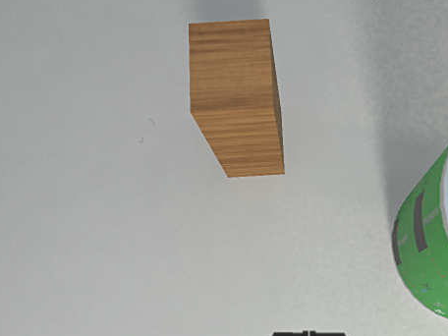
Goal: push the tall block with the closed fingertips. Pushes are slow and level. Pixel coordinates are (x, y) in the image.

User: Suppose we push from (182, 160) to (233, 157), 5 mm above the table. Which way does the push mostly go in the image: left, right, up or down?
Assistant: right

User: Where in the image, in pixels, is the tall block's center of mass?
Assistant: (244, 111)

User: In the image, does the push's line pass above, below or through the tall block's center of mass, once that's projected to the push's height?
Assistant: Below it

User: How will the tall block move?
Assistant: It slides, and turns counterclockwise by about 30° (seen from above).
